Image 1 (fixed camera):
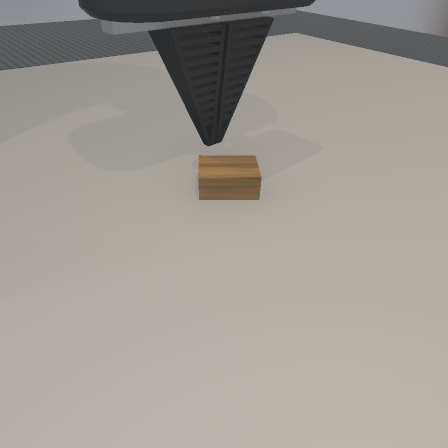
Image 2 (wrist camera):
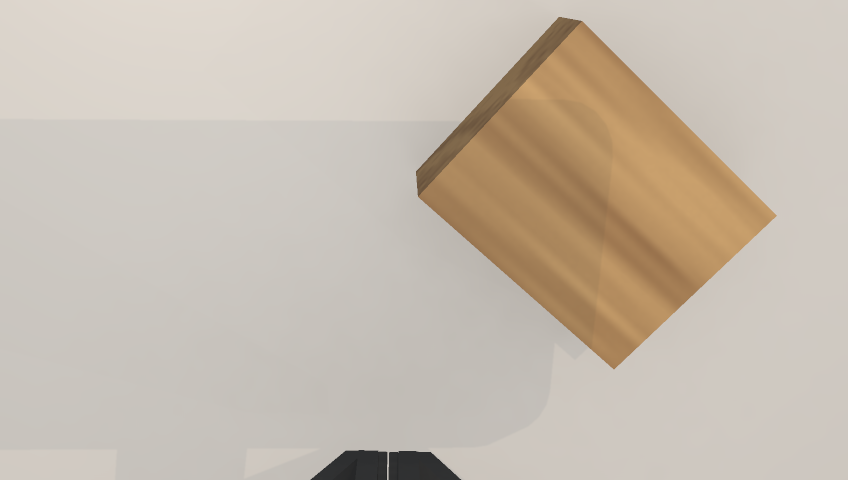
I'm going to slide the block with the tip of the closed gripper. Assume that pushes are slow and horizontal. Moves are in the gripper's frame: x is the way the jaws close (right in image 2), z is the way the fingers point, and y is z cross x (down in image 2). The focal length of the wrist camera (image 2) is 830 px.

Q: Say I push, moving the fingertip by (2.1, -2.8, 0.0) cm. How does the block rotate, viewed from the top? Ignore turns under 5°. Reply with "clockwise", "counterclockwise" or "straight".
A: counterclockwise
